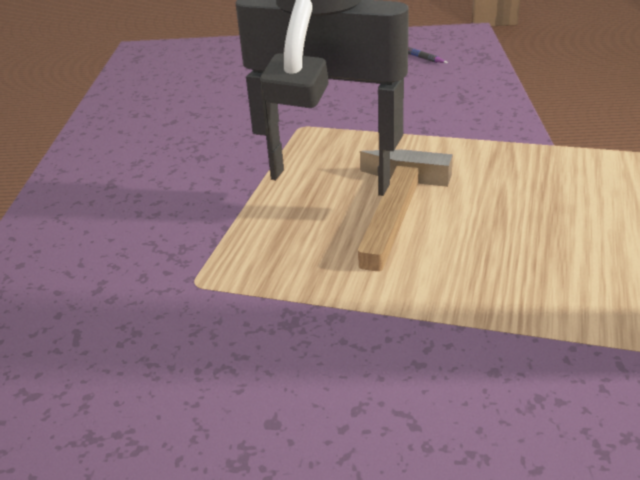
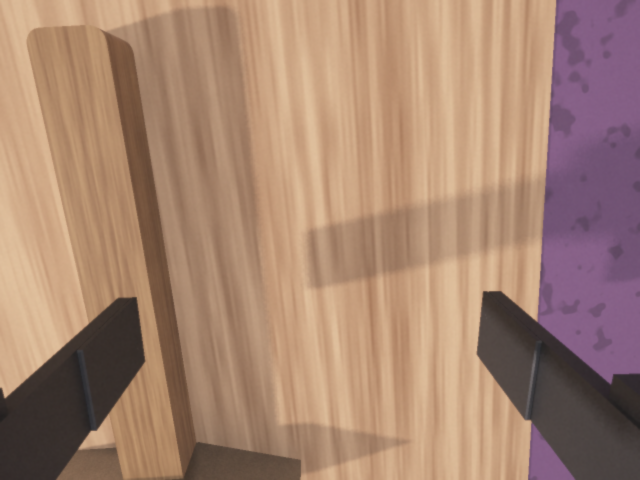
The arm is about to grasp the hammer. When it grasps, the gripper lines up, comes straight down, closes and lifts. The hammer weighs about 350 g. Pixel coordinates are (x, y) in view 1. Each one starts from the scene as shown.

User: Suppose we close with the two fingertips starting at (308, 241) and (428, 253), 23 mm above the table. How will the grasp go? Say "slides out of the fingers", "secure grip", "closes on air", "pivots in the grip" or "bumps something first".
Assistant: closes on air

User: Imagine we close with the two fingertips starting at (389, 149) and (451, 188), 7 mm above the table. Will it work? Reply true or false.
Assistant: true
